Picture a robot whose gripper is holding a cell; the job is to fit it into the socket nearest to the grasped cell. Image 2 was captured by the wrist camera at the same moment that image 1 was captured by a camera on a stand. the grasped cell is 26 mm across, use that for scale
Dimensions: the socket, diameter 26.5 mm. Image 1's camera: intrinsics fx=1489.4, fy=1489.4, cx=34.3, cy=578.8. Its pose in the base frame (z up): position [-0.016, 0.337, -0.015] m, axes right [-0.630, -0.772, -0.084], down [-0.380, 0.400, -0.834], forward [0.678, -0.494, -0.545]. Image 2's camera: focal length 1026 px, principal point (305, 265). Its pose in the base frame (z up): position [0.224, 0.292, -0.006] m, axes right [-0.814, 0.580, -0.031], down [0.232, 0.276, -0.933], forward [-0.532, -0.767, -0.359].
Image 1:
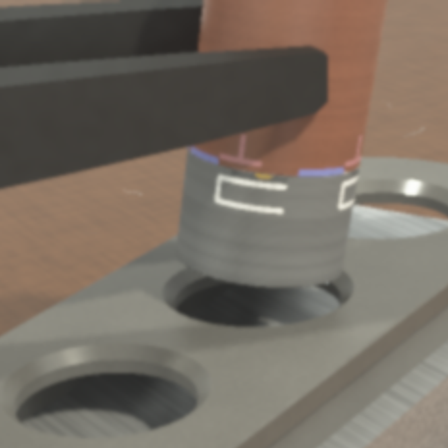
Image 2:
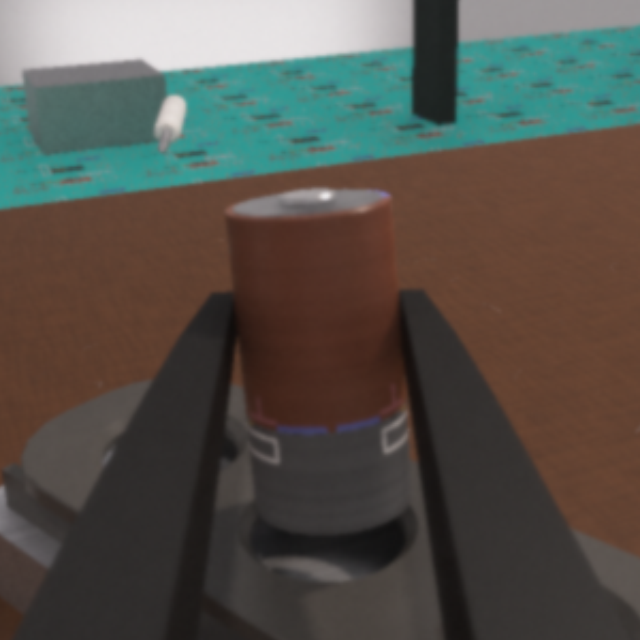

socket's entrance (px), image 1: (257, 288)
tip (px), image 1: (258, 262)
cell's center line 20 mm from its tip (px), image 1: (276, 132)
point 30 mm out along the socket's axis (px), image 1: (256, 97)
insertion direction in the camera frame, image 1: [0.08, 0.83, 0.55]
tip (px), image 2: (334, 499)
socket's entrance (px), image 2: (327, 523)
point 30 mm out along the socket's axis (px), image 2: (323, 362)
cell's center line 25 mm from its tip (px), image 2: (321, 355)
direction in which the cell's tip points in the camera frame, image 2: [0.09, 0.97, 0.21]
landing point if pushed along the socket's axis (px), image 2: (334, 523)
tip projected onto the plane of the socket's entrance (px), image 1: (258, 290)
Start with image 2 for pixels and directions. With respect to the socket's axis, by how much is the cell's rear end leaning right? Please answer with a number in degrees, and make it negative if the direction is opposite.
-3
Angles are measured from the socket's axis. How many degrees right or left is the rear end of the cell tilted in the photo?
3° left.
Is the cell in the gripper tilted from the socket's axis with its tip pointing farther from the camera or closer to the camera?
closer
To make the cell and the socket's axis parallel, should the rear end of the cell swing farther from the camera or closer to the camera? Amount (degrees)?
9° closer
